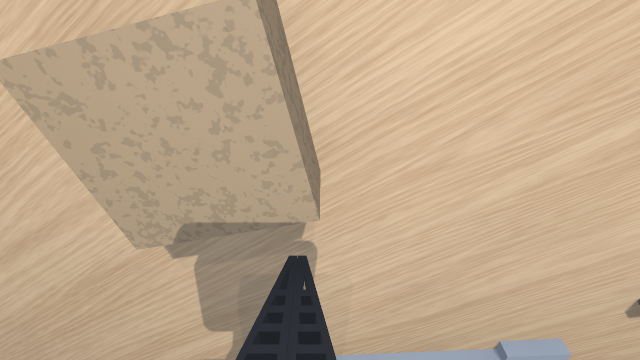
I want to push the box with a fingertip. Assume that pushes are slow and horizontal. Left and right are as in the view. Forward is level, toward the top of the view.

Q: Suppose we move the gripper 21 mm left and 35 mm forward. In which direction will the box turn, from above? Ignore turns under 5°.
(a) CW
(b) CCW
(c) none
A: c

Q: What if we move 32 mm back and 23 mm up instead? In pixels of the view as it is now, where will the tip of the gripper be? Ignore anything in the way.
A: [297, 359]

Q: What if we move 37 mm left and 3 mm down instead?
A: [209, 255]
